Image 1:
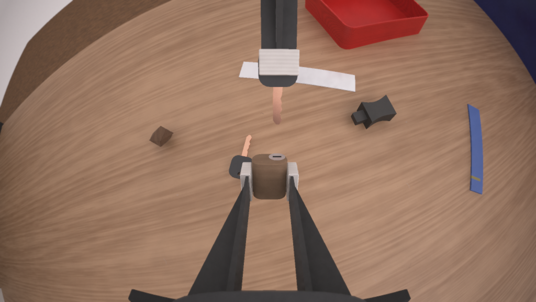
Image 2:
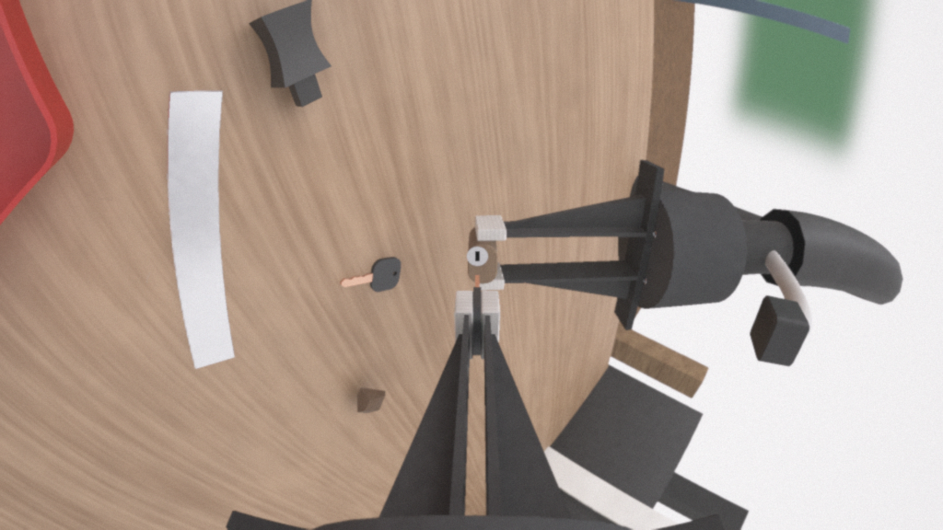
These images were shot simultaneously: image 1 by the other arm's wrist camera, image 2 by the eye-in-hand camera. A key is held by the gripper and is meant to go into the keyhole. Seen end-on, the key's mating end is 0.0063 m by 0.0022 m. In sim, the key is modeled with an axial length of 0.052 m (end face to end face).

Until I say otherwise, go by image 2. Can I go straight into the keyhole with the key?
Yes. It's lined up and straight, so push it straight in.
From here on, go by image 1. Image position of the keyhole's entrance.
(277, 156)
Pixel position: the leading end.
(277, 124)
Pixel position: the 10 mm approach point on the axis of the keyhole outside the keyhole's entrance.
(277, 144)
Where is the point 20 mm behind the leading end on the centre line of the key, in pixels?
(277, 95)
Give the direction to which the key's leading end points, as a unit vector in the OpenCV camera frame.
[0.00, 0.92, 0.40]
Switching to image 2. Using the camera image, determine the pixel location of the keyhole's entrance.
(477, 256)
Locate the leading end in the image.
(477, 277)
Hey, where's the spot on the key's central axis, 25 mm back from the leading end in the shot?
(477, 303)
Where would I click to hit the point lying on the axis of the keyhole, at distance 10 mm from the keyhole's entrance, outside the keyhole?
(477, 264)
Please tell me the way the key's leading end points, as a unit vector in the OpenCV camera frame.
[0.01, -0.45, 0.89]
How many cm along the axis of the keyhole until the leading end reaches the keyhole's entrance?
2.50 cm
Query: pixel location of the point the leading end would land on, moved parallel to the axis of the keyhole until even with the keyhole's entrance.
(477, 256)
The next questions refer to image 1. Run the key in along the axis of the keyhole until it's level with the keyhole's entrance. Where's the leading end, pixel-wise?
(277, 156)
